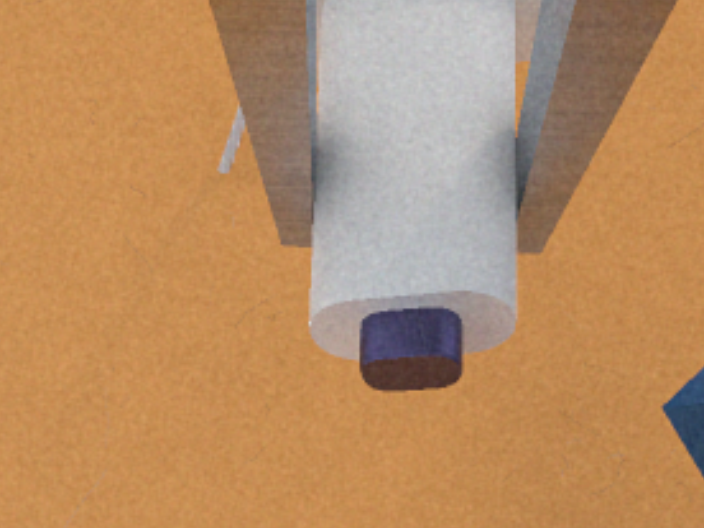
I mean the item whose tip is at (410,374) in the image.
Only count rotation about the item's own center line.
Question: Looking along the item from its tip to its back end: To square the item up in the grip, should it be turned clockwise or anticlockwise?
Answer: Clockwise

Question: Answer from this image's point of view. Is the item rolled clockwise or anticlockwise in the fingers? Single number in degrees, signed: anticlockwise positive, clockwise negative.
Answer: 12.2

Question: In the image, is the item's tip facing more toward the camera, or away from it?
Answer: Toward

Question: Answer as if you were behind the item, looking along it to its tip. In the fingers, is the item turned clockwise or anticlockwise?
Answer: Clockwise
